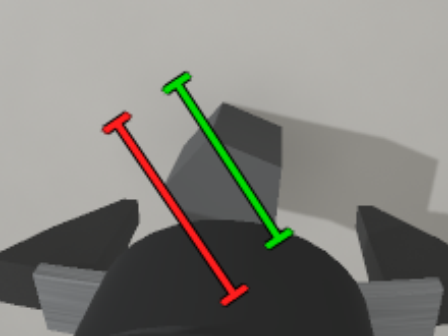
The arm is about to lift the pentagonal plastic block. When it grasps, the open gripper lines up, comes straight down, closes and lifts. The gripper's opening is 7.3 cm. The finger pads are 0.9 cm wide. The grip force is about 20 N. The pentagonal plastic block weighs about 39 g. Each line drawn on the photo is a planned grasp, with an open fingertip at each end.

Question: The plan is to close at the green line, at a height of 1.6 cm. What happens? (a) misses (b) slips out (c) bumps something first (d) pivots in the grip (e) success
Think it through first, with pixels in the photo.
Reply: Open fingertips: (176, 83) and (278, 238)
Way in: clear.
The fingers overlap it by 2.5 cm from their tips.
Width at the pads: 3.8 cm
Once gripped, the pads press on it about 20° from head-on.
Weight: about 39 g
Center of mass: (231, 171), 0.2 cm horizontally from the middle of where it's gripped
The pads can hold that.
Answer: e
